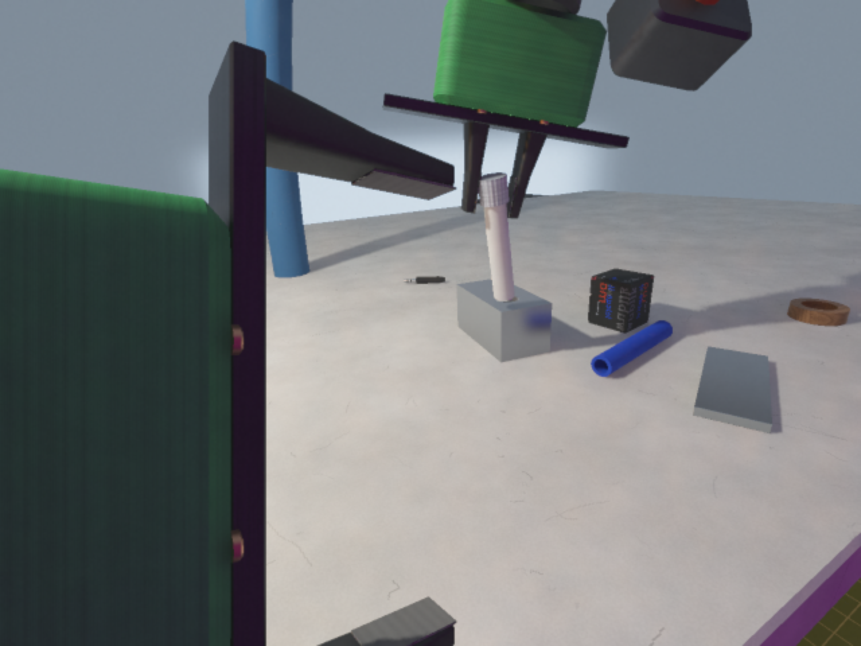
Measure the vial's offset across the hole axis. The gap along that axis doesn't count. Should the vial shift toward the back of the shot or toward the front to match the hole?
Toward the back
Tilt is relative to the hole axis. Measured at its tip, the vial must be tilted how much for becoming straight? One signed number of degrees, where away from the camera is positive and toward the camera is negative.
-10°
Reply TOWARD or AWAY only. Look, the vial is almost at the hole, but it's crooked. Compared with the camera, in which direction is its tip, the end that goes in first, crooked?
AWAY
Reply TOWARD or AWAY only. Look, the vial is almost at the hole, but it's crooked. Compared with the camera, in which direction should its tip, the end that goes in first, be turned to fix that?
TOWARD
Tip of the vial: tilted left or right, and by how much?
Right by 6°
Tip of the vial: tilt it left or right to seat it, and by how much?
Left by 6°
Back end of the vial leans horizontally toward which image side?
Left
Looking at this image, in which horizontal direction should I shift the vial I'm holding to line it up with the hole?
To the right.
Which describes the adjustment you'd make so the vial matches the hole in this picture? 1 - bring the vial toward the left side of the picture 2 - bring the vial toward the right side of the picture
2
